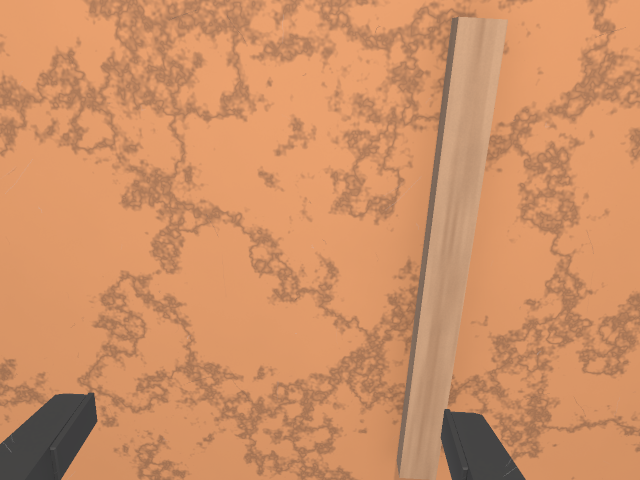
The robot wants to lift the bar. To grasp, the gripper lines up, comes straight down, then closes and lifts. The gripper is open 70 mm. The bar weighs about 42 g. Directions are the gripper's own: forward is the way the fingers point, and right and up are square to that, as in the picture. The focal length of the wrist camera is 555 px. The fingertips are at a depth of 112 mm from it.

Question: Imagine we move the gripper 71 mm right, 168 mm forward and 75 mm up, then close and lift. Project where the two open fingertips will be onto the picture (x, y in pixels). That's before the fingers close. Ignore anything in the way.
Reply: (393, 35) and (552, 42)

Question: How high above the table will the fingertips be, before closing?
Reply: 4 mm

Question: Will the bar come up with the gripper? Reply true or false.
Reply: true

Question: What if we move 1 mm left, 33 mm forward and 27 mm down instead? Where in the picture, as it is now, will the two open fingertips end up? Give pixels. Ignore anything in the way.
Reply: (150, 415) and (403, 427)
